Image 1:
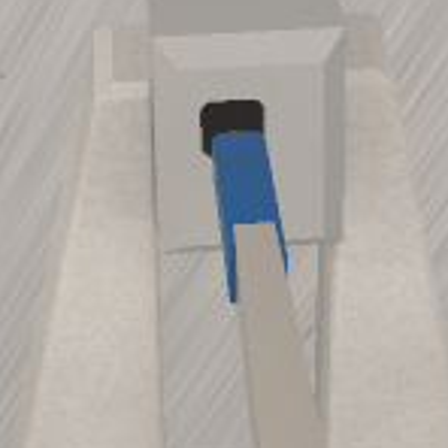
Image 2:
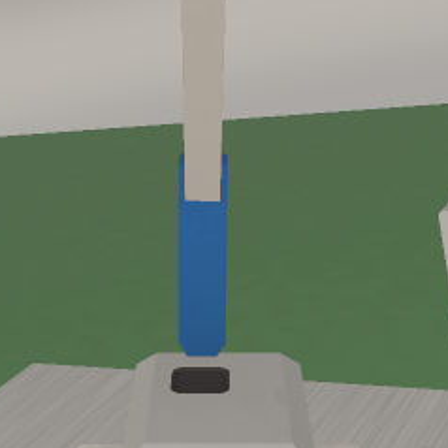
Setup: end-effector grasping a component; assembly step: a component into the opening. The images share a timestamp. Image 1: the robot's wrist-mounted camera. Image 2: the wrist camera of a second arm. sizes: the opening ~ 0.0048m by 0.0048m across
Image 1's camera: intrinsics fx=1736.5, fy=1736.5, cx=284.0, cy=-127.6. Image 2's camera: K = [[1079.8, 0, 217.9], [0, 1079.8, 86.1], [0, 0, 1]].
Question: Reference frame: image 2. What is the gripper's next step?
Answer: It's lined up and straight, so push it straight in.
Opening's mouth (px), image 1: [232, 128]
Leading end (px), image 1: [237, 146]
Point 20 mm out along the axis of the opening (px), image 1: [254, 274]
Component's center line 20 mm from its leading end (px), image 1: [261, 298]
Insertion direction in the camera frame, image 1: [-0.10, -0.38, 0.92]
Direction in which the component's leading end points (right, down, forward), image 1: [-0.11, -0.38, 0.92]
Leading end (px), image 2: [202, 350]
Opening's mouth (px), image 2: [200, 380]
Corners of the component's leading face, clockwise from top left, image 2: [187, 344], [217, 344], [217, 357], [186, 356]
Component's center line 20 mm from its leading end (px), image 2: [203, 131]
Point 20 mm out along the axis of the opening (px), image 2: [199, 163]
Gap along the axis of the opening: 3 mm
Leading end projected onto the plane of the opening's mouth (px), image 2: [202, 380]
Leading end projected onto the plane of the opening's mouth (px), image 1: [234, 128]
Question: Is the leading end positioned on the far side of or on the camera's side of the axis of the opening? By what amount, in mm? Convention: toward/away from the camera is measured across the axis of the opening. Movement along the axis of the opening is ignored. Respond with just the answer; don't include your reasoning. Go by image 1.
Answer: 0 mm
